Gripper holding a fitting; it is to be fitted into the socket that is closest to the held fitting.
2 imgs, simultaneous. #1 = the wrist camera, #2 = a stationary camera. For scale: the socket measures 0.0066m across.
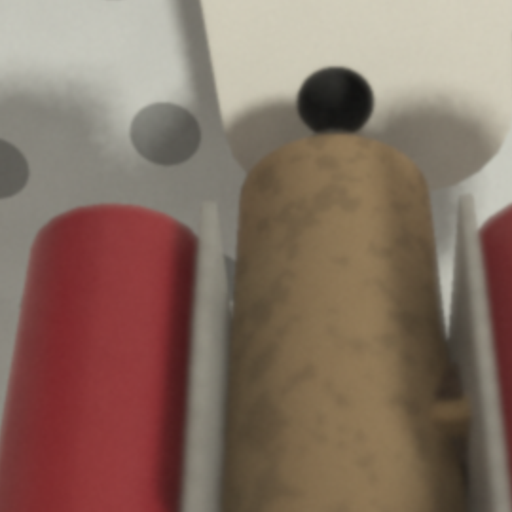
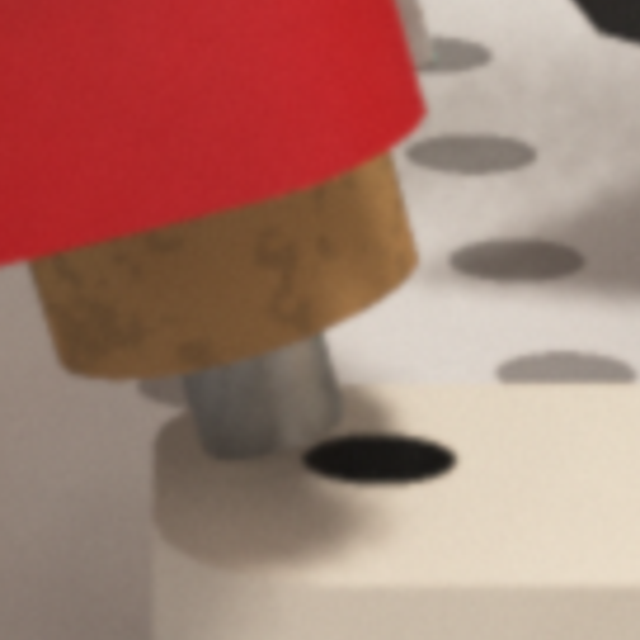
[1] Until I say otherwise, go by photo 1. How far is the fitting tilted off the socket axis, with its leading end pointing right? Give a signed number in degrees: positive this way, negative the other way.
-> 1
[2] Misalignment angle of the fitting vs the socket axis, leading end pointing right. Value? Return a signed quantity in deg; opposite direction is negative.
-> 1
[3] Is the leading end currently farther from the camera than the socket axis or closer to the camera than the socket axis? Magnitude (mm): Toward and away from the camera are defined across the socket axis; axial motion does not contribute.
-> Farther, 4 mm
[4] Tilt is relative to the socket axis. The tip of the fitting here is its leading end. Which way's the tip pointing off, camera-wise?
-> Toward the camera.
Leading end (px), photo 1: [333, 155]
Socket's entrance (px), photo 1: [335, 102]
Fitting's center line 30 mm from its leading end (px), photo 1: [341, 455]
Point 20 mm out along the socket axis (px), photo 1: [344, 228]
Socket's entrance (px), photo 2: [379, 459]
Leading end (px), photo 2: [274, 432]
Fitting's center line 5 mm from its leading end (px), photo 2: [242, 321]
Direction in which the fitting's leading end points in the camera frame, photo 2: [0.28, 0.92, 0.28]
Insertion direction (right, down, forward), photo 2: [0.00, 0.94, 0.33]
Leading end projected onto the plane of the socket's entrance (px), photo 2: [274, 454]
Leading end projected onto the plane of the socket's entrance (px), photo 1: [333, 149]
